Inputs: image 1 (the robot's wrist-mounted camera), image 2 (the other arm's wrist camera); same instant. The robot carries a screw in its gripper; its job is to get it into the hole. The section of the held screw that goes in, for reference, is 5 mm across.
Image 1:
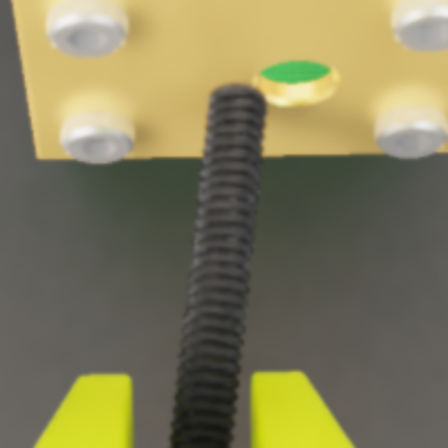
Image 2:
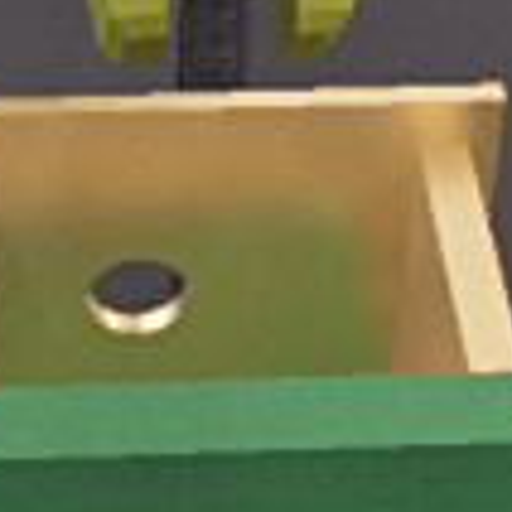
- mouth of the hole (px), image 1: [296, 83]
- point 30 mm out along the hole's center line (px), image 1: [309, 432]

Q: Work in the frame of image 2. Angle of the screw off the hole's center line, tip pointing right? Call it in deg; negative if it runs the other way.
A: -7

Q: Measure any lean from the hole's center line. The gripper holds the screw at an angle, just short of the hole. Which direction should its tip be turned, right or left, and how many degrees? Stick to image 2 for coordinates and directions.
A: Right, 7 degrees
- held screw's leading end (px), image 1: [238, 97]
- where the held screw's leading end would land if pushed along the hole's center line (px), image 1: [238, 92]
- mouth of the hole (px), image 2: [135, 276]
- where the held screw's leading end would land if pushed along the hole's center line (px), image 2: [206, 290]

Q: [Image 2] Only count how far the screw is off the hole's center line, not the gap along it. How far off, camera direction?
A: 2.0 mm too far from the camera.

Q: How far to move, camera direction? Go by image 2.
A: 2.0 mm toward the camera.
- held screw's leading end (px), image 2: [206, 285]
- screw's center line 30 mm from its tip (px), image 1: [201, 441]

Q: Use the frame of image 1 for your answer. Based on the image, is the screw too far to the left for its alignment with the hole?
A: Yes

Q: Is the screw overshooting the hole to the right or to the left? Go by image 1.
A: left
